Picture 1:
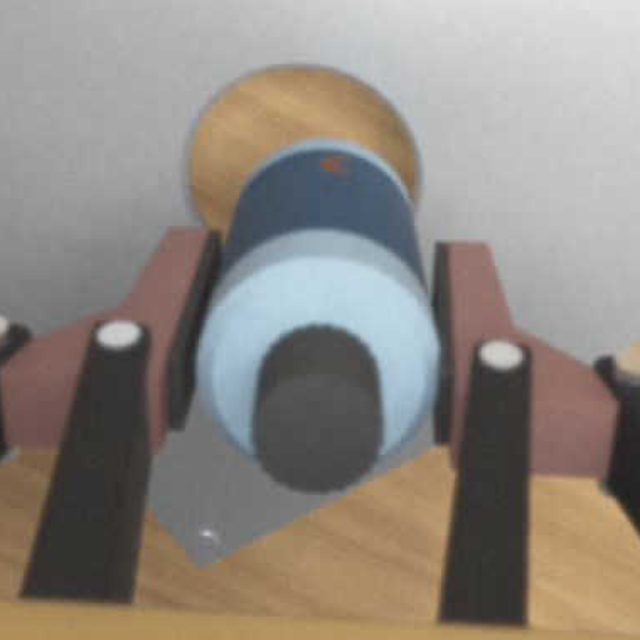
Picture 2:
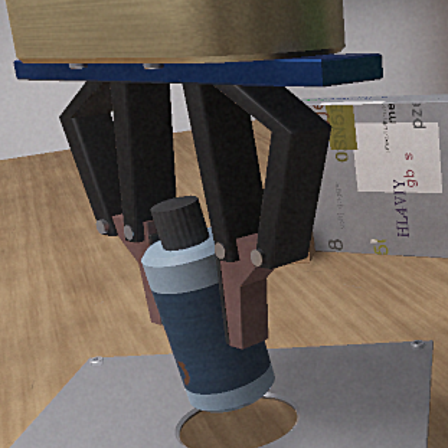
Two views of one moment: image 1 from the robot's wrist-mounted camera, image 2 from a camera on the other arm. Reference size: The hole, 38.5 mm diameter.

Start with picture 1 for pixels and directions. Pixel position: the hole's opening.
[301, 179]
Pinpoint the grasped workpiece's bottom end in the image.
[323, 219]
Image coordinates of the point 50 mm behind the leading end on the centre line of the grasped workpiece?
[319, 368]
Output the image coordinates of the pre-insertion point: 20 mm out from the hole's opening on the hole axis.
[288, 232]
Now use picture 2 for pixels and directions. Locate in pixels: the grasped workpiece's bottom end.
[233, 392]
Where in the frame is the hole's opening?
[238, 420]
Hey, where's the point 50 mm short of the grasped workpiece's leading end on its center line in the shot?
[188, 250]
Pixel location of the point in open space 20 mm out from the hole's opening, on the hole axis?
[227, 365]
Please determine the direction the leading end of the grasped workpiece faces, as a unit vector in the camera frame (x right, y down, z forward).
[0.19, 0.87, 0.45]
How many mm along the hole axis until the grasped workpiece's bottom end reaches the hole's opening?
8 mm
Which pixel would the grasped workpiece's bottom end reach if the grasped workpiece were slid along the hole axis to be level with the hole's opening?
[237, 413]
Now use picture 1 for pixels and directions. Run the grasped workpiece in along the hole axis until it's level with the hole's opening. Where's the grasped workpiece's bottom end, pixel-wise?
[326, 200]
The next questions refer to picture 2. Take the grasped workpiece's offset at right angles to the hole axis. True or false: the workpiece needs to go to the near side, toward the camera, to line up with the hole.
True
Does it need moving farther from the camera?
No.
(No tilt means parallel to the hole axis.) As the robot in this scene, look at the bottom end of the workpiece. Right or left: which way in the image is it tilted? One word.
right
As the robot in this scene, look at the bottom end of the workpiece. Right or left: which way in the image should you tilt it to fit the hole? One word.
left
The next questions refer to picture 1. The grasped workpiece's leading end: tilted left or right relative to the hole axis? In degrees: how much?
left, 3 deg
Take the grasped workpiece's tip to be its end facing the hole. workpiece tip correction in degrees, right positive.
3
